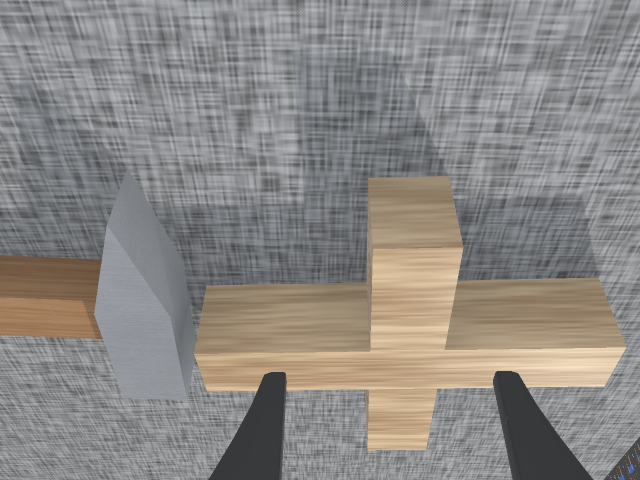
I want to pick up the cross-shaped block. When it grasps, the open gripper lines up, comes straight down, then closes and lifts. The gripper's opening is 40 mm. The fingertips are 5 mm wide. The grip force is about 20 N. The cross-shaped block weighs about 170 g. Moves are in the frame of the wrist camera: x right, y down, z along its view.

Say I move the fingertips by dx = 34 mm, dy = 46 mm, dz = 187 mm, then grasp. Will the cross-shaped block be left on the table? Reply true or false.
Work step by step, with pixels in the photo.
Open fingertips: (374, 383) and (455, 383)
Their height above the table: 8 mm
Way in: a finger hits the cross-shaped block at (377, 436).
Answer: true

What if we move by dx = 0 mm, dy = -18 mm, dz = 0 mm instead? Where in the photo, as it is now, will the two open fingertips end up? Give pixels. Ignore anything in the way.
(286, 284) and (494, 283)

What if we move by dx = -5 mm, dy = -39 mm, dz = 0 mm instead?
(261, 176) and (469, 173)

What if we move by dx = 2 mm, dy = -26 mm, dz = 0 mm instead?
(295, 245) and (503, 243)

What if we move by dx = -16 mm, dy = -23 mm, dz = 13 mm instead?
(214, 255) and (400, 253)

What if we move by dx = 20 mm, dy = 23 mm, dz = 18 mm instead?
(378, 460) and (558, 460)

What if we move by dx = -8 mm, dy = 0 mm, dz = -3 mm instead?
(242, 382) and (456, 381)

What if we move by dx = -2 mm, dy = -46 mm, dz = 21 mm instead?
(283, 156) and (459, 153)

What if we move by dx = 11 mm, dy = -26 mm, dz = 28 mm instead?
(339, 243) and (507, 241)
